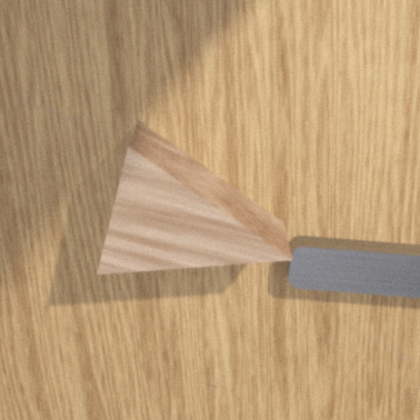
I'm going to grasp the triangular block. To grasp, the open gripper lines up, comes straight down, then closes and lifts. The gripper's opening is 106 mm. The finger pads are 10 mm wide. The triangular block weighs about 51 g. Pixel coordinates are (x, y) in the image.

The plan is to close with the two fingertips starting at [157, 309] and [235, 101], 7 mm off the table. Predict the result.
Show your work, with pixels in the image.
Way in: clear.
The fingers overlap it by 33 mm from their tips.
Width at the pads: 34 mm
Once gripped, the pads press on it about 20° from head-on.
Weight: about 51 g
Center of mass: [175, 210], 9 mm horizontally from the middle of where it's gripped
The pads can hold that.
Answer: It's held firmly, and lifts cleanly.
